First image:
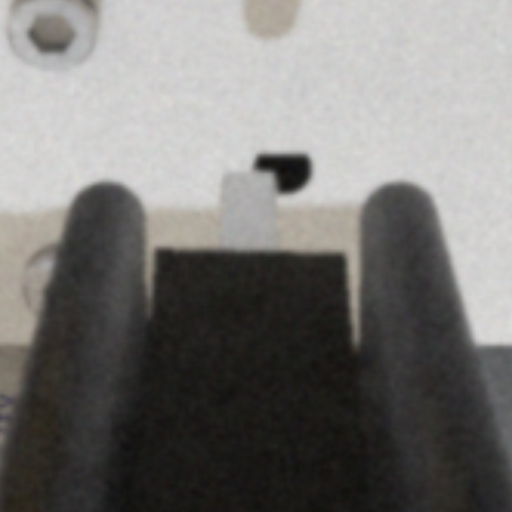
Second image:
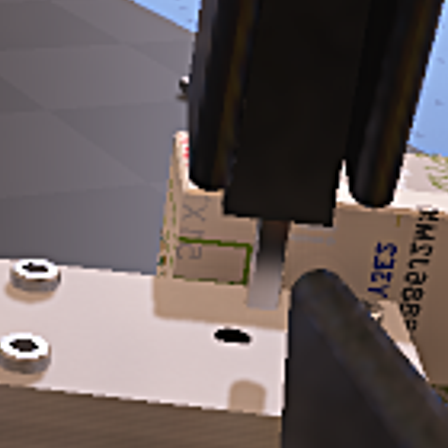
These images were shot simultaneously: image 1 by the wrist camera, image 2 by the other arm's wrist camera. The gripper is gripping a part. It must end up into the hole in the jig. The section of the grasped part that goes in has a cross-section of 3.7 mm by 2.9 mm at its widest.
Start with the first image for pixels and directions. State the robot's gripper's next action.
Roll the part 2 degrees anticlockwise, as seen from its rear end. Move the part 2.3 mm to the right and 1.8 mm away from the viewer. Then guide it straight in.

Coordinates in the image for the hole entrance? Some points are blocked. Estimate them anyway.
[282, 169]

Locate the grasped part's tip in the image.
[248, 185]

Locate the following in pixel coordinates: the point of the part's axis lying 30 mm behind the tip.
[251, 485]

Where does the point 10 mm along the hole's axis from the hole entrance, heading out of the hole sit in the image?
[284, 249]

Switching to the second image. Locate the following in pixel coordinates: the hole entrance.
[233, 337]

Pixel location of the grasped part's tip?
[261, 305]

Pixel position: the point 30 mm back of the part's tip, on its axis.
[302, 40]

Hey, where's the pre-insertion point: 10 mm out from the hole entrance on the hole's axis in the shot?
[245, 255]

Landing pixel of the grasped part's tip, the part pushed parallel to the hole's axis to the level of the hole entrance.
[254, 347]

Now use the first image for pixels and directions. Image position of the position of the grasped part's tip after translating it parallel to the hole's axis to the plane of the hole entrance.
[248, 146]

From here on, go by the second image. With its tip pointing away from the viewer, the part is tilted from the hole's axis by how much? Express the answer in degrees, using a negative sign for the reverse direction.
0

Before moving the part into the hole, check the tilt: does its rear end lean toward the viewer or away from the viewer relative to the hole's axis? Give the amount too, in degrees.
0 degrees
